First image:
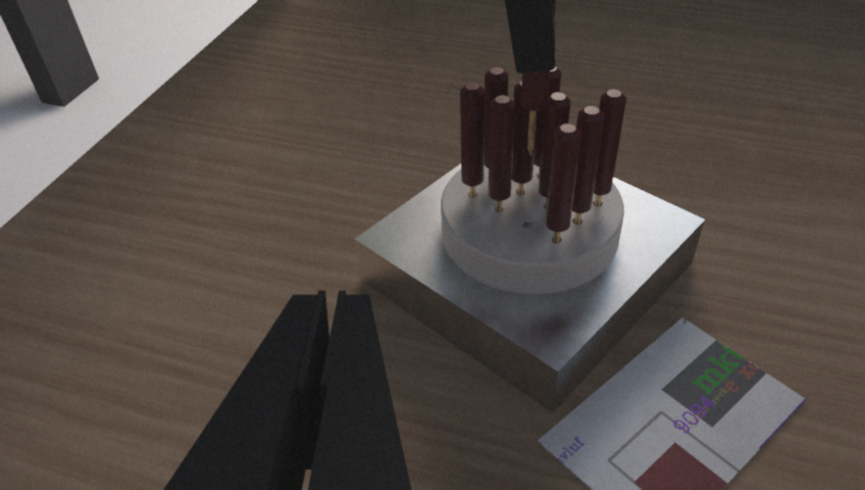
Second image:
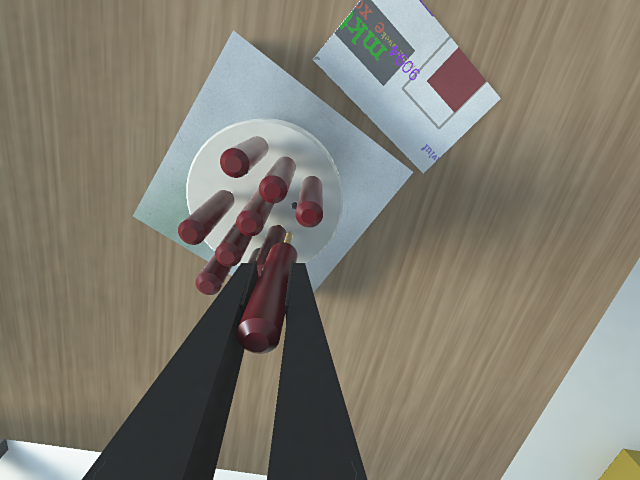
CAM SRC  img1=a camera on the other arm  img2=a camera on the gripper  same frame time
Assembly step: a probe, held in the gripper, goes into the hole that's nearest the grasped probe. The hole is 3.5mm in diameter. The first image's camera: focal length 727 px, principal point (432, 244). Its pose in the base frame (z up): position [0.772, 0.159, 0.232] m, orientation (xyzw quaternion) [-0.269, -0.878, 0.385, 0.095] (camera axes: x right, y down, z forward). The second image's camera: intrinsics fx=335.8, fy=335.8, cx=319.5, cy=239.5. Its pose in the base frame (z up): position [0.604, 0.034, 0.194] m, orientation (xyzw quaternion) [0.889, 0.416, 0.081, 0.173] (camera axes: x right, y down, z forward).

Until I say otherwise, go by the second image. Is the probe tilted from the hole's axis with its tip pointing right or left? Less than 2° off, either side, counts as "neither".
neither

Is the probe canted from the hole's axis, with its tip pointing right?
Yes
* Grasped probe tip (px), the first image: (530, 155)
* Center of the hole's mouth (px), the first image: (527, 223)
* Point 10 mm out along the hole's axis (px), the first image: (528, 204)
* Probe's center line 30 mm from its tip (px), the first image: (535, 80)
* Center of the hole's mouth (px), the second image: (295, 206)
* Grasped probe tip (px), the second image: (290, 231)
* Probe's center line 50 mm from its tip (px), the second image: (268, 303)
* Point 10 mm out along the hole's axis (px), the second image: (293, 212)
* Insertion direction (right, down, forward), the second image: [0.00, -0.37, 0.93]
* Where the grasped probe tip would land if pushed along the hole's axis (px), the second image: (296, 206)
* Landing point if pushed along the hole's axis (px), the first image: (525, 224)

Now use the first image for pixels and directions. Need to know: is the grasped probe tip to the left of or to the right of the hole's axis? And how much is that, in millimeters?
Left, 0.4 mm
